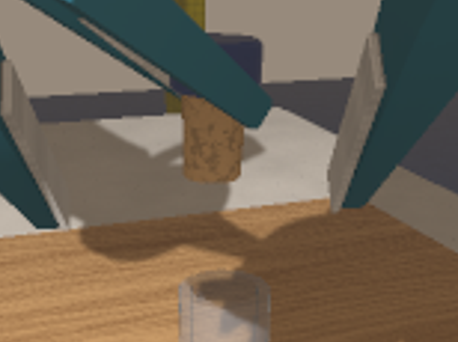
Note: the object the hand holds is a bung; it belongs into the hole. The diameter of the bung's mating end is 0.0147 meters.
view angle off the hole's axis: 65°
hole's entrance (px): (224, 288)
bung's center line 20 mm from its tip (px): (214, 88)
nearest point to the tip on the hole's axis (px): (226, 192)
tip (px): (211, 175)
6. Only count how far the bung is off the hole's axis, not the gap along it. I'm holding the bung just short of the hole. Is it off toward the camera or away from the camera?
It's off away from the camera.
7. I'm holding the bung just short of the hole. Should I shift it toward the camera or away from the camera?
I should shift it toward the camera.
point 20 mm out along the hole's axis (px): (226, 206)
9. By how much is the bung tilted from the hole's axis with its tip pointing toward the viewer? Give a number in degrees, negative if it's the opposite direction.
1
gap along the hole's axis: 23 mm
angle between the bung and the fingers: 55°
